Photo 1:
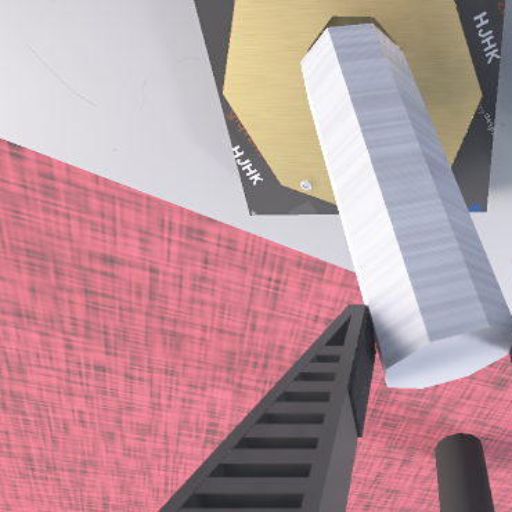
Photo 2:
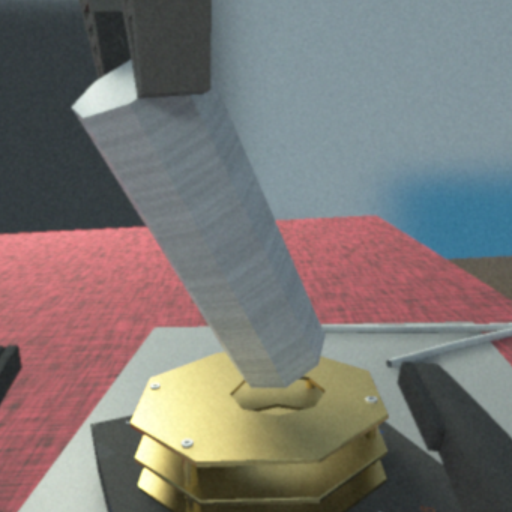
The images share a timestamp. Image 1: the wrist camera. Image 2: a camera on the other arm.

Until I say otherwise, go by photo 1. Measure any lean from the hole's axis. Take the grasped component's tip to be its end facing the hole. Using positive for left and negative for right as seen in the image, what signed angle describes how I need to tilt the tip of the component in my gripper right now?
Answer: -13°
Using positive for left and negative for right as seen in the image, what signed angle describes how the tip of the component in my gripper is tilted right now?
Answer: 13°
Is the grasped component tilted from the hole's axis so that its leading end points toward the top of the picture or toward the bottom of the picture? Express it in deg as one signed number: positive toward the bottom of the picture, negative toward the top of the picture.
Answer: -27
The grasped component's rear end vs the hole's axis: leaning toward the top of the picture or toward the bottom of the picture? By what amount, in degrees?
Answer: down, 27 degrees
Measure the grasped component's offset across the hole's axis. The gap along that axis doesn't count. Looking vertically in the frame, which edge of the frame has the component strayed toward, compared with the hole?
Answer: The top edge
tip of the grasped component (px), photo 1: [354, 76]
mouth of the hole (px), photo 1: [357, 72]
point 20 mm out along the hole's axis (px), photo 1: [354, 82]
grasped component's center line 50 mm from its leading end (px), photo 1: [388, 175]
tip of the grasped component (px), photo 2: [279, 351]
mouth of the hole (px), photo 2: [277, 392]
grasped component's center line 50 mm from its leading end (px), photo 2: [232, 262]
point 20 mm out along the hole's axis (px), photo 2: [275, 348]
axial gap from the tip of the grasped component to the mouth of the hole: 18.2 mm
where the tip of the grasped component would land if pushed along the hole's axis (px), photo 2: [280, 391]
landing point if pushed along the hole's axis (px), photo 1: [357, 68]
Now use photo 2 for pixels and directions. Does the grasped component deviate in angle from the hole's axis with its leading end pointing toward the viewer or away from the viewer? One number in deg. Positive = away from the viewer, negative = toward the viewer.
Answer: +25
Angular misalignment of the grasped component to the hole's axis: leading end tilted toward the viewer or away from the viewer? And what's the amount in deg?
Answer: away, 25 degrees
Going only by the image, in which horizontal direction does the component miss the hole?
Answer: Rightward
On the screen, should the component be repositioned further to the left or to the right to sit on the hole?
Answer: It should be repositioned further to the left.
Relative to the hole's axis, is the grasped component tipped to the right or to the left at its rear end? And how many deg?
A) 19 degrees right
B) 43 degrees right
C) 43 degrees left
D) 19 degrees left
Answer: D
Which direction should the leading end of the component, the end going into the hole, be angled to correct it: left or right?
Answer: left
